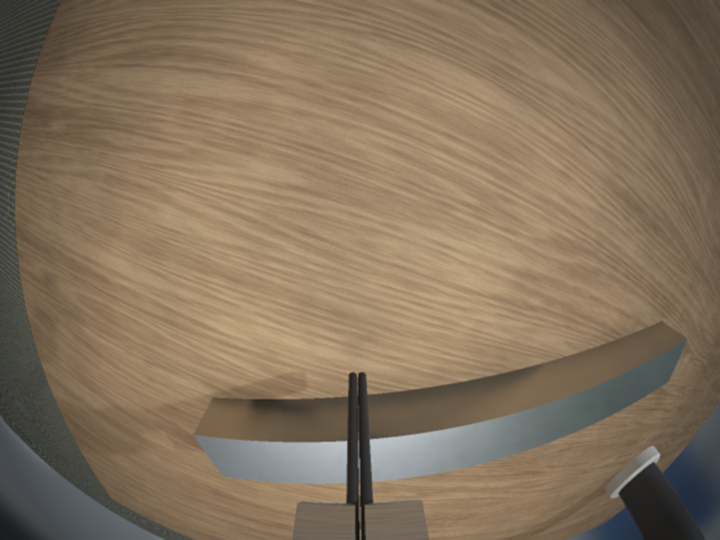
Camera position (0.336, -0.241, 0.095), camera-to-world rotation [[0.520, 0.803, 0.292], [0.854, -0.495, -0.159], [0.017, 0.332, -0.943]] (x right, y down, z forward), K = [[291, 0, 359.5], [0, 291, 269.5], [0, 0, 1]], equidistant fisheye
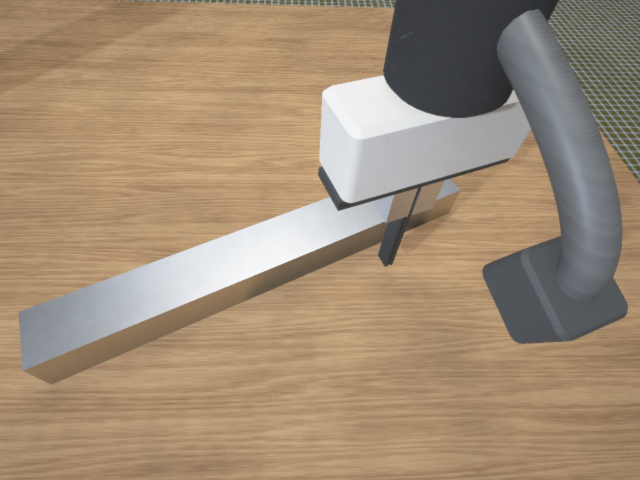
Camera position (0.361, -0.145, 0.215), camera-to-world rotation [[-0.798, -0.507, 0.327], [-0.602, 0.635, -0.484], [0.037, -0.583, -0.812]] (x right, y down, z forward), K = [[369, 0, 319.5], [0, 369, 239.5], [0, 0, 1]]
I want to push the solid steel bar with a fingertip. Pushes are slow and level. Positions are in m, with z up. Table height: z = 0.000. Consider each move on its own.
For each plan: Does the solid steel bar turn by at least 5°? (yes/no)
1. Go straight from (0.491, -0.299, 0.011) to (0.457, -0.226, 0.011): no
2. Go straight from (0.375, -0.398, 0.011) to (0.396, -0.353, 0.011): no
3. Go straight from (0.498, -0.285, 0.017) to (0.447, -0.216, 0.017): no
